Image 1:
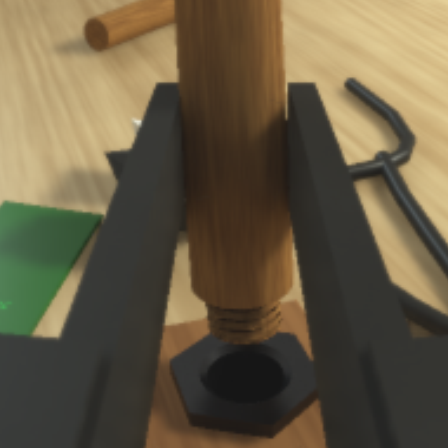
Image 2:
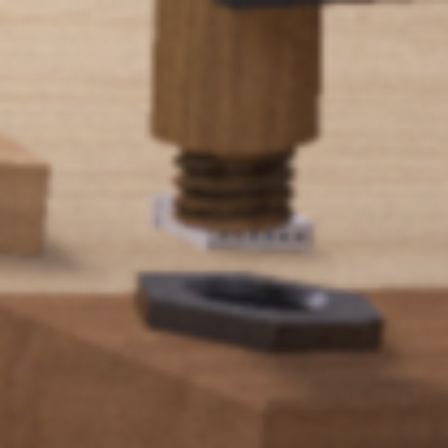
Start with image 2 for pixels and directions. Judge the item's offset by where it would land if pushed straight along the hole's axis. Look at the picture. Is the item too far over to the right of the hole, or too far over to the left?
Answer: left
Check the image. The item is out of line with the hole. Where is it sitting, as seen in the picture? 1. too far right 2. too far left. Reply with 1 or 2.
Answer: 2
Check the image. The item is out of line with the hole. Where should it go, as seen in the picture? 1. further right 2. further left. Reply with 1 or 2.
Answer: 1
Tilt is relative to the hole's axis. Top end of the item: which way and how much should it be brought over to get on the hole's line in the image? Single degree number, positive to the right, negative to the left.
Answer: 6°
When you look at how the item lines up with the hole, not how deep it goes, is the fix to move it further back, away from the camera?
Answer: Yes
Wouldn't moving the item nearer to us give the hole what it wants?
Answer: No
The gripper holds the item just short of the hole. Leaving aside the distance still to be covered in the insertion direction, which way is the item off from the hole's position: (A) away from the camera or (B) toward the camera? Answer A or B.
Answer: B
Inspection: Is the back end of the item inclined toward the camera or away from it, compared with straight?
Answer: The back end is inclined 5° toward the camera.
